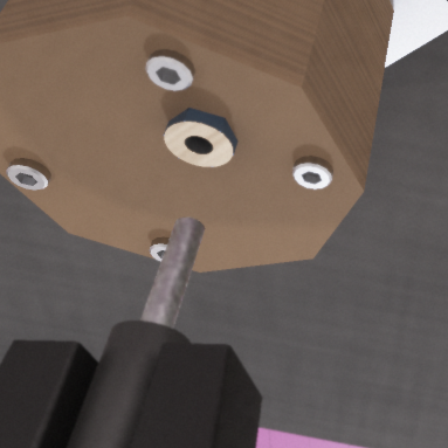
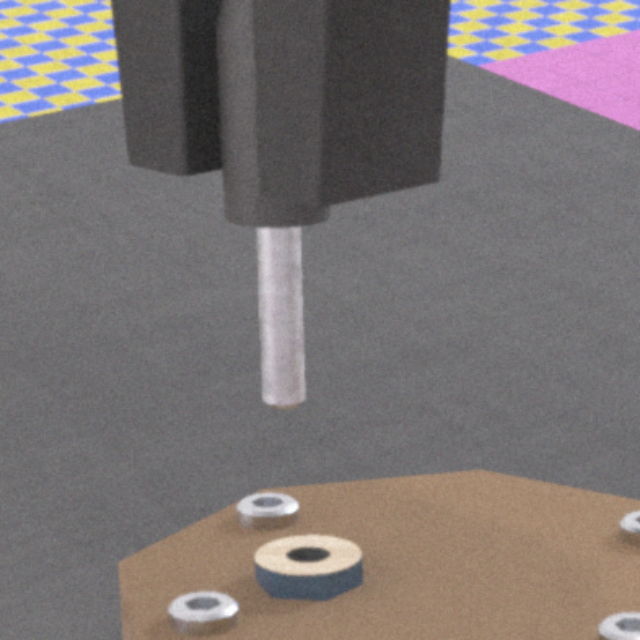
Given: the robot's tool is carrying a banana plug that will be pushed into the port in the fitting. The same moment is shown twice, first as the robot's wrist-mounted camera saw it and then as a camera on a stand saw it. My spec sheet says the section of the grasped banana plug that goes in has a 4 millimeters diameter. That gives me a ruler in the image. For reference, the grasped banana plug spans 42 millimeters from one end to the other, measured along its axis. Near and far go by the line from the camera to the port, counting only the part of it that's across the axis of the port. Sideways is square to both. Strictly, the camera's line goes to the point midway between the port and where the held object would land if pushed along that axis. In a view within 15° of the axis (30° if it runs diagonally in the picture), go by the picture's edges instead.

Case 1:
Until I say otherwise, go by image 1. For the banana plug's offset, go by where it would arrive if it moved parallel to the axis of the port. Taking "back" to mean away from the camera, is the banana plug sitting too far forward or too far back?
too far forward
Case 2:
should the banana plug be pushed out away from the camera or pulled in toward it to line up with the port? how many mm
pushed out away from the camera, 1.3 mm
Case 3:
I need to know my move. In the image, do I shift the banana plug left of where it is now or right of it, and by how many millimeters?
Left of it, 2.4 mm
